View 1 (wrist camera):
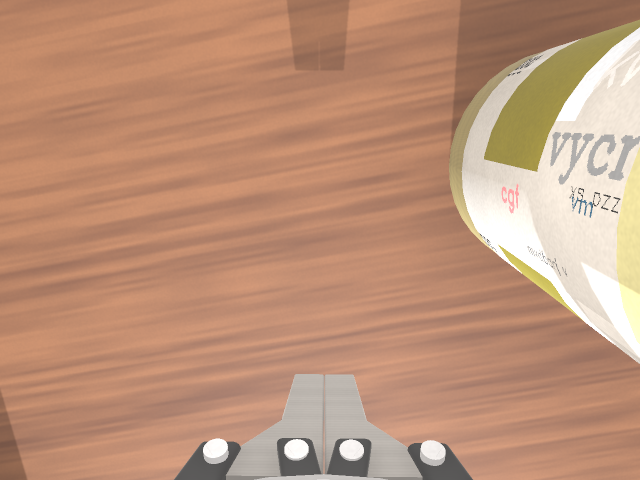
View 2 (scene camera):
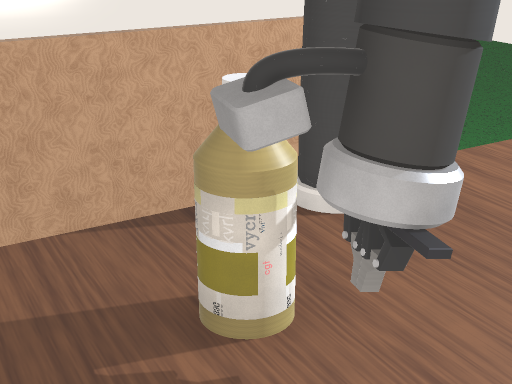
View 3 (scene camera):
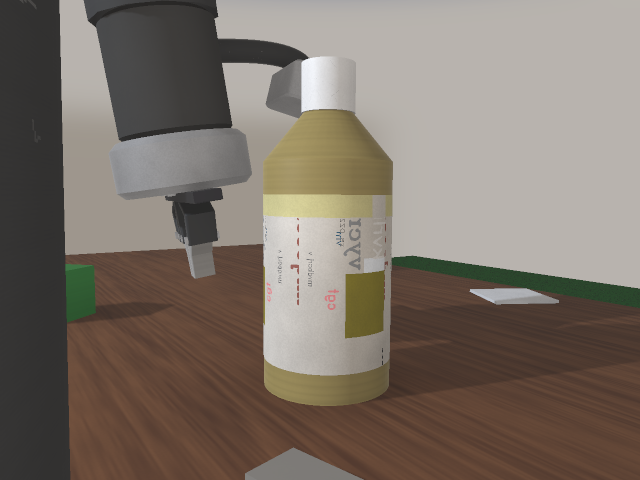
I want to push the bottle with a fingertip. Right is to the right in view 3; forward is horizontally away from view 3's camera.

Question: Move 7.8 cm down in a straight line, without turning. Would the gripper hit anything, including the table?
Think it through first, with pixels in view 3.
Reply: Path of the gripper's tip: (203, 274) to (205, 395)
Height above the table: 5.0 cm to -2.8 cm
After 4.9 cm, a finger hits the table at (192, 351).
Answer: Yes
